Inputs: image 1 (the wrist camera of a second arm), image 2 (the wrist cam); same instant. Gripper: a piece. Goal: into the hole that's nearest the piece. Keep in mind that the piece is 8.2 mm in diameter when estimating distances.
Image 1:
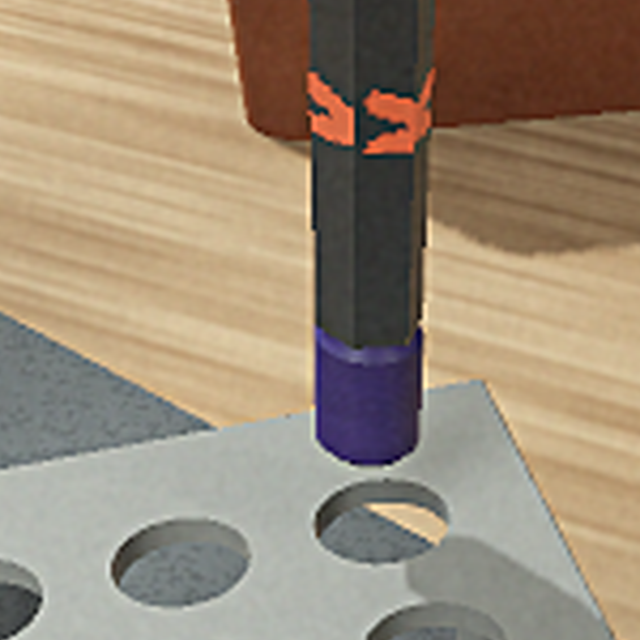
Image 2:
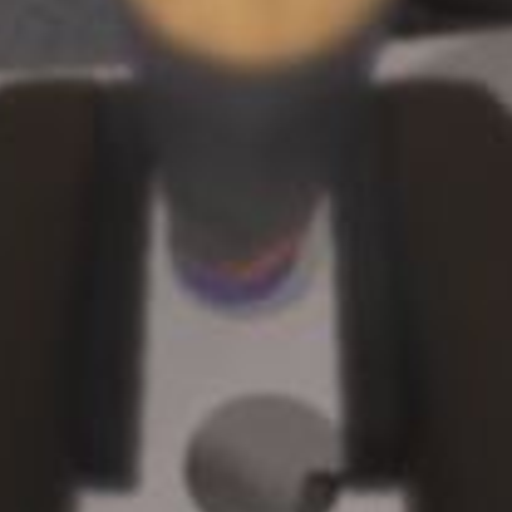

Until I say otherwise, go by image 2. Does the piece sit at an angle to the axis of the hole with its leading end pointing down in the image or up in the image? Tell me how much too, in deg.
Down, 6.3°
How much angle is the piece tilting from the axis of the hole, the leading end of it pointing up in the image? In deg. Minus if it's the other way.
-6.3
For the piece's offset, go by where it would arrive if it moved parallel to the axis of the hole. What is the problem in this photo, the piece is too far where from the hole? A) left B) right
A
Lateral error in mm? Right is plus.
-0.7 mm
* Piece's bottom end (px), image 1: [367, 444]
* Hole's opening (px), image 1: [382, 520]
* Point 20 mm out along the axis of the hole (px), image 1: [355, 290]
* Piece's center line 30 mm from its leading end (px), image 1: [372, 35]
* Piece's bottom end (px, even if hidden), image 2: [234, 248]
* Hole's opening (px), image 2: [245, 242]
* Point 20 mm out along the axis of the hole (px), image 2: [245, 245]
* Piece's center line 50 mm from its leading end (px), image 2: [241, 135]
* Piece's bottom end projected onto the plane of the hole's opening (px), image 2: [234, 247]
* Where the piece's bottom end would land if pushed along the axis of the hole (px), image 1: [376, 515]
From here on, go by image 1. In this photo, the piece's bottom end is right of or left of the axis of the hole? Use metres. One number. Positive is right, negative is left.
-0.0004
